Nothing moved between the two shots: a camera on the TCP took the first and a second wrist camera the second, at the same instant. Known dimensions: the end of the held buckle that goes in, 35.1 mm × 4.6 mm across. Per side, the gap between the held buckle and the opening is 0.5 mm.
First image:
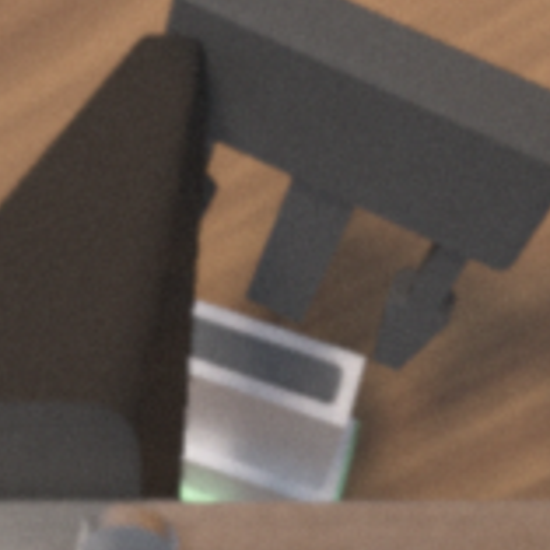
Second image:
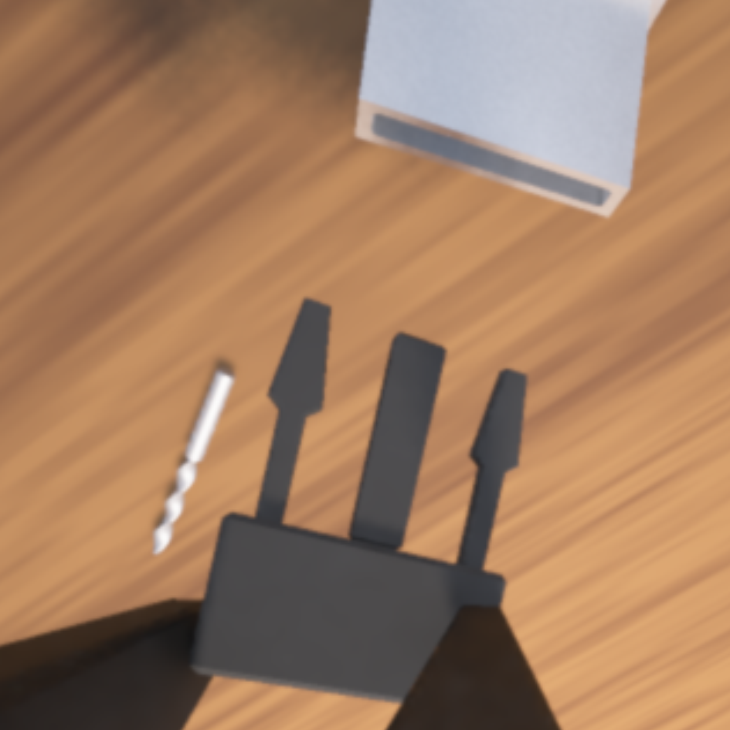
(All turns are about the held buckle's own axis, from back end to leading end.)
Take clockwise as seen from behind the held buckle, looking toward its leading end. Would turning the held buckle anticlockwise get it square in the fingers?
yes

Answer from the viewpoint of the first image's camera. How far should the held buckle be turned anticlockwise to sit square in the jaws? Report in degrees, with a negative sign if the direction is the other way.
22

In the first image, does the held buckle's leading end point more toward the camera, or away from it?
away
